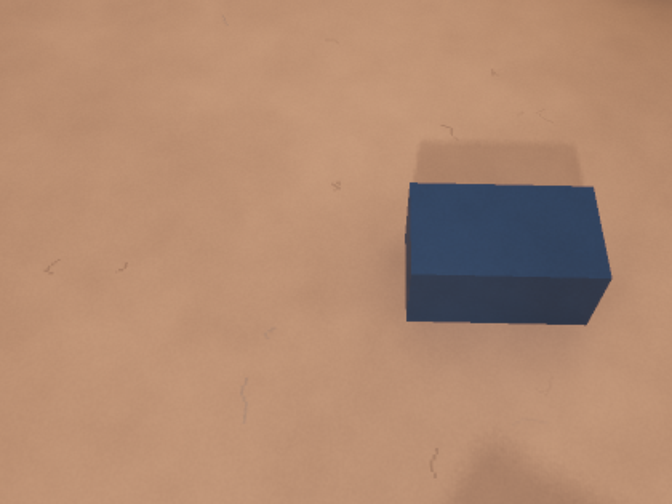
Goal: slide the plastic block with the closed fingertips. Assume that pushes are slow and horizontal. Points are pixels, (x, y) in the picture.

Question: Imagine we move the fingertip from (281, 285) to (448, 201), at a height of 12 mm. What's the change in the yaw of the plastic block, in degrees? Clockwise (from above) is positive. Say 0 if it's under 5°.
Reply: 46
